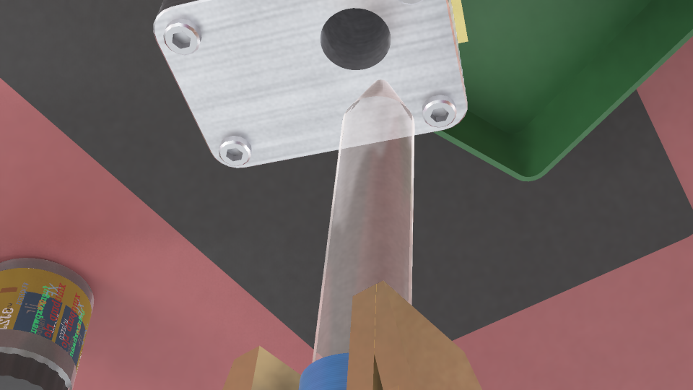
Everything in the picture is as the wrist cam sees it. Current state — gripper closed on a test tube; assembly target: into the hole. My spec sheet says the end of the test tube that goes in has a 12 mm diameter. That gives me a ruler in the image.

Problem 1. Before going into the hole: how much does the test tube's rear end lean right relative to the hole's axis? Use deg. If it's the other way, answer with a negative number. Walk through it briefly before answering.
Leading end at (381, 86)
30 mm back along its center line: (372, 207)
If it were straight, that would be at (382, 202)
The difference has a component of 9.7 px left
At about 6.82 px/mm, that's 9.7 / 6.82 = 1.4 mm
Its rear end leans asin(1.4 / 30) = 3° that way, so its leading end points right
Final answer: -3
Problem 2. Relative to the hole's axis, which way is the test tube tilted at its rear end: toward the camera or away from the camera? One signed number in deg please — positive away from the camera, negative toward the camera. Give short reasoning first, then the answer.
If it were straight, the test tube would be seen about 34° from end-on
It's seen about 36° from end-on
Its rear end leans 36 - 34 = 2° away from the camera, so its leading end points toward the camera
Final answer: 2
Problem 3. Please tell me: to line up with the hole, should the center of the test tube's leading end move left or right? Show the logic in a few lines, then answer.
Leading end at (381, 86), hole at (355, 40)
Gap along the axis ≈ 7.7 mm
Pushed straight in, it lands at (380, 62)
Its miss has a component of 25.5 px right
Scale that way ≈ 5.52 px/mm
Offset = 25.5 / 5.52 = 4.6 mm
Final answer: Left
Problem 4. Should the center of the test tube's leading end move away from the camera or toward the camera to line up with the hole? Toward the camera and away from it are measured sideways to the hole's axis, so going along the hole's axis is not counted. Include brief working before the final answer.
Leading end at (381, 86), hole at (355, 40)
Gap along the axis ≈ 7.7 mm
Pushed straight in, it lands at (380, 62)
Its miss has a component of 22.5 px away from the camera
Scale that way ≈ 4.79 px/mm
Offset = 22.5 / 4.79 = 4.7 mm
Final answer: Toward
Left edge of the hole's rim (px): (320, 39)
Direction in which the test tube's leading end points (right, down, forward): [0.07, -0.70, 0.71]
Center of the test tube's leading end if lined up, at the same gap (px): (354, 63)
